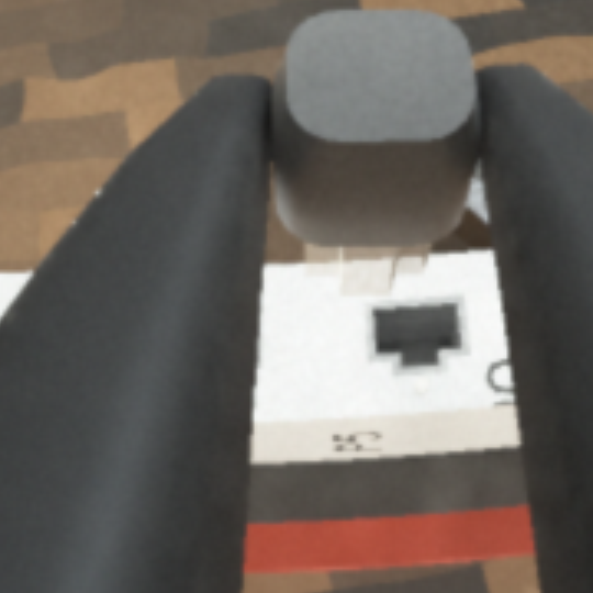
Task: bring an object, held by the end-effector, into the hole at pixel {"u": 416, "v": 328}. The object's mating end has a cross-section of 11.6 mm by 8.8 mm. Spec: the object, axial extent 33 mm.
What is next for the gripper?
Swing the object's top 3.6° left, pivoting on its leading end. Shift the object 6.0 mm right and 9.1 mm away from the camera. Then slide it straight in.
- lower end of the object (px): [363, 245]
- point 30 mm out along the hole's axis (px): [420, 243]
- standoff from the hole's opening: 50.0 mm
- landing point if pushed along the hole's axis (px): [373, 390]
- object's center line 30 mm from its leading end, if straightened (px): [353, 86]
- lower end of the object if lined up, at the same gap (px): [423, 164]
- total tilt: 3.7°
